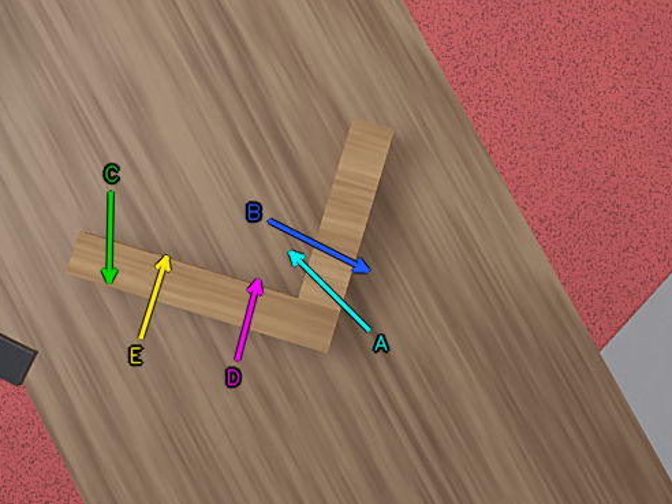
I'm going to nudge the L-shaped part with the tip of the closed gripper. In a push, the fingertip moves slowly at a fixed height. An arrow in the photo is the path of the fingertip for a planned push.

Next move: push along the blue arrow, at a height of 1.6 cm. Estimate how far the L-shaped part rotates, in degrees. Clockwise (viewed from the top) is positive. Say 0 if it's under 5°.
13
